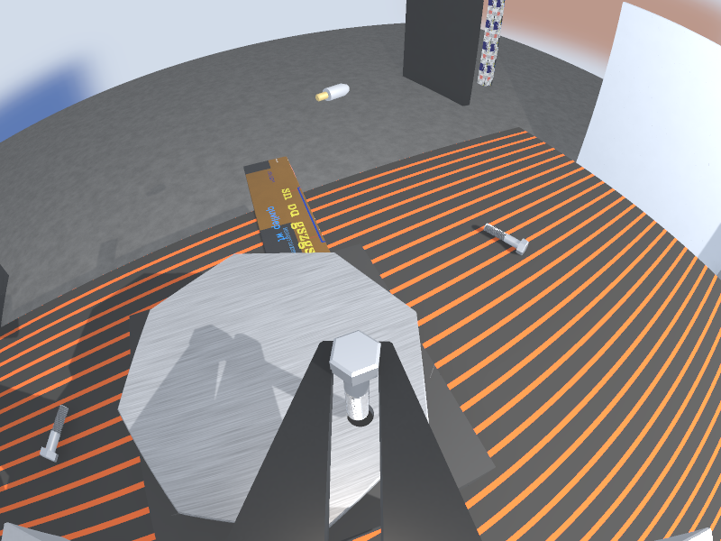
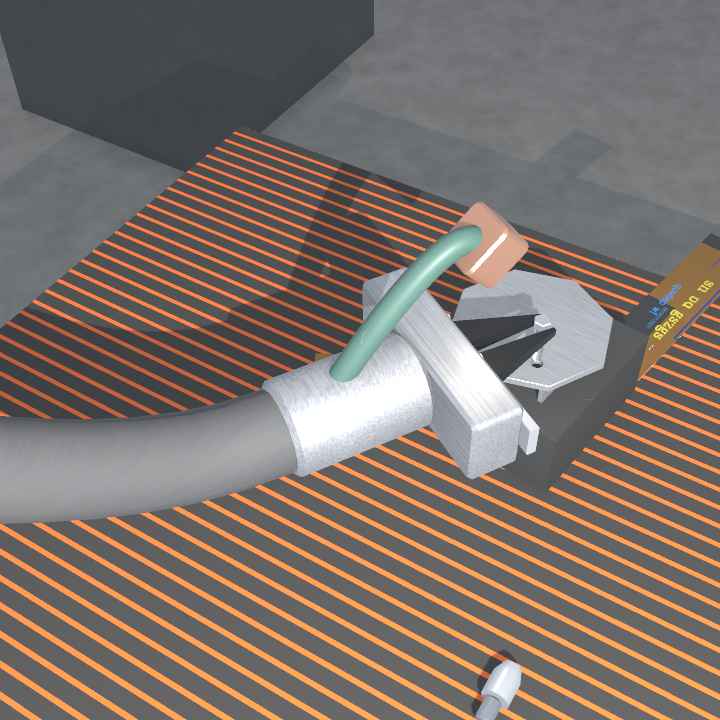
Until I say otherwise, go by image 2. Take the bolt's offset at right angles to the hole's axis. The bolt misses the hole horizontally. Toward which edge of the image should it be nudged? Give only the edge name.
right
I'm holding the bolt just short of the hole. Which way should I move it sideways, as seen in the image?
Right.
